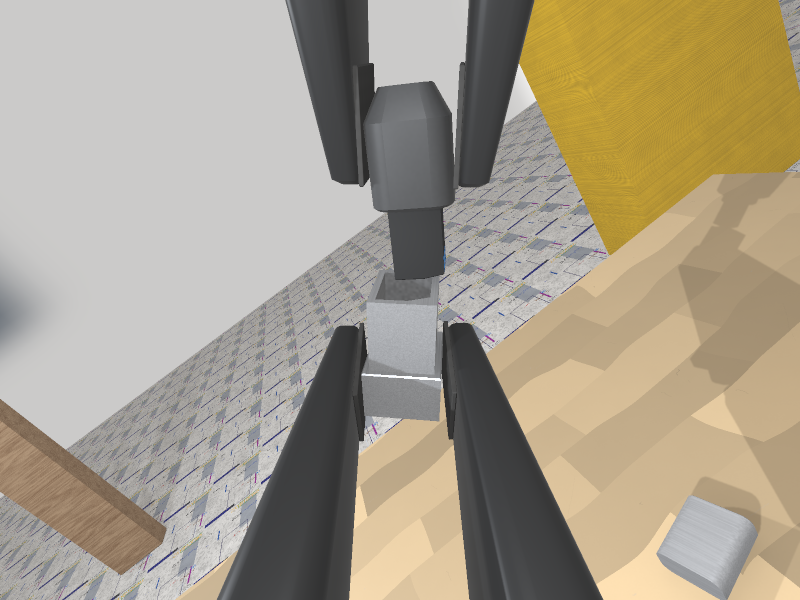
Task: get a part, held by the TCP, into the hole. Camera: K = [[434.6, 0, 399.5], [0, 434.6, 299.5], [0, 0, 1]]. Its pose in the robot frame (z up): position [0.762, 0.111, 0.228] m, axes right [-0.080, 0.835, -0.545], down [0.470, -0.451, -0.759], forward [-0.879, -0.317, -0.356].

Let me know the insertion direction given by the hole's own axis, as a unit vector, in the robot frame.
[0.04, -0.54, -0.84]

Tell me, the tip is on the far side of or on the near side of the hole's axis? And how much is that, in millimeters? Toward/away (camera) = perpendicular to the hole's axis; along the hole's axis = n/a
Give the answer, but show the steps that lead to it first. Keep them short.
Tip at (422, 268), hole at (405, 286)
Gap along the axis ≈ 1.1 mm
Pushed straight in, it lands at (421, 272)
Its miss has a component of 13.9 px to the far side
Scale that way ≈ 1.79 px/mm
Offset = 13.9 / 1.79 = 7.8 mm
Answer: far side, 7.8 mm

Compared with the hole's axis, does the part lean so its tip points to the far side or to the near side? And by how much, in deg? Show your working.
If it were straight, the part would be seen about 68° from end-on
It's seen about 70° from end-on
Its back end leans 70 - 68 = 2° to the far side, so its tip points to the near side
Answer: near side, 2°

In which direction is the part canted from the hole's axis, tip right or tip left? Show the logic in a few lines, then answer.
Tip at (422, 268)
30 mm back along its center line: (410, 127)
If it were straight, that would be at (425, 127)
The difference has a component of 15.0 px left
At about 5.03 px/mm, that's 15.0 / 5.03 = 3.0 mm
Its back end leans asin(3.0 / 30) = 6° that way, so its tip points right
Answer: right

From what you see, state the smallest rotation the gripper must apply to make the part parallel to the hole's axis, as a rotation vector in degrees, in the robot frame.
[-6, 1, -1]

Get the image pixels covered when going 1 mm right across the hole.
4.7

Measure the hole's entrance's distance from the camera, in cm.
9.3 cm

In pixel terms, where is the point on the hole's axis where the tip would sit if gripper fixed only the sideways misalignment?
(405, 281)

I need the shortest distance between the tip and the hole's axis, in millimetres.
8.5 mm

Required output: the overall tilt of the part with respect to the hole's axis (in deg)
6°
